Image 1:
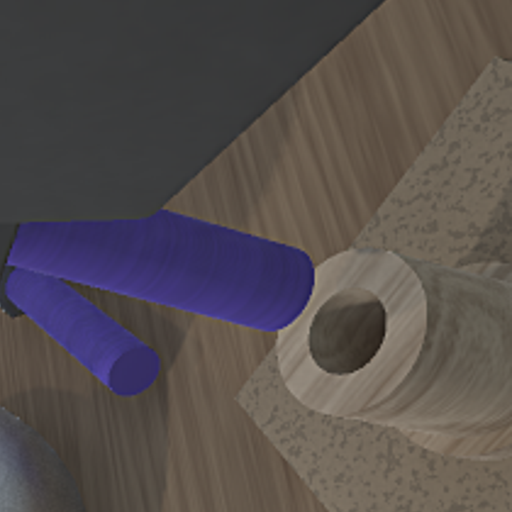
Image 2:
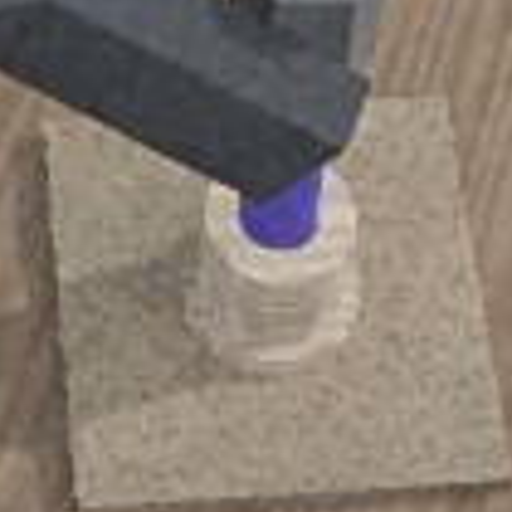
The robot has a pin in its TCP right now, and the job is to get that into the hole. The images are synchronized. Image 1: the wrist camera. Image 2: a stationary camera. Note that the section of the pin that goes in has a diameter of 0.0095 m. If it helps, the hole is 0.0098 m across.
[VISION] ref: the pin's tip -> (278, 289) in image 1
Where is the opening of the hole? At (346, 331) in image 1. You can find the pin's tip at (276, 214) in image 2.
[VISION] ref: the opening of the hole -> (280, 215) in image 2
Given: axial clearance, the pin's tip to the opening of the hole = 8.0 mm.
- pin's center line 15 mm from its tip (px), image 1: (166, 258)
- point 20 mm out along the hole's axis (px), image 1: (200, 298)
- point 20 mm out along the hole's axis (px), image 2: (291, 140)
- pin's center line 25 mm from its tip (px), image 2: (289, 124)
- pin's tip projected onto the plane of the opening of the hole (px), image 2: (272, 243)
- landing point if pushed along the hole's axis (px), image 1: (334, 302)
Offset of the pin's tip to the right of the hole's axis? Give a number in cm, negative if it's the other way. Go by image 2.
0.0
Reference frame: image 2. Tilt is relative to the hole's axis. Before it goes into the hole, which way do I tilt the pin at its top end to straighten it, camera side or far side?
Far side
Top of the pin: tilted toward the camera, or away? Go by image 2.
Toward
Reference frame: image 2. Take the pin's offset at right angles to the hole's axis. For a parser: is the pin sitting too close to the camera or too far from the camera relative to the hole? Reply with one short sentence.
It is too close to the camera.
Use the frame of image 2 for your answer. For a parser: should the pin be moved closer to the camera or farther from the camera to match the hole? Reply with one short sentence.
It should be moved farther from the camera.
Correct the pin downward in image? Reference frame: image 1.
Yes
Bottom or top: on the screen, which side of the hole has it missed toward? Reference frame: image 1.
top
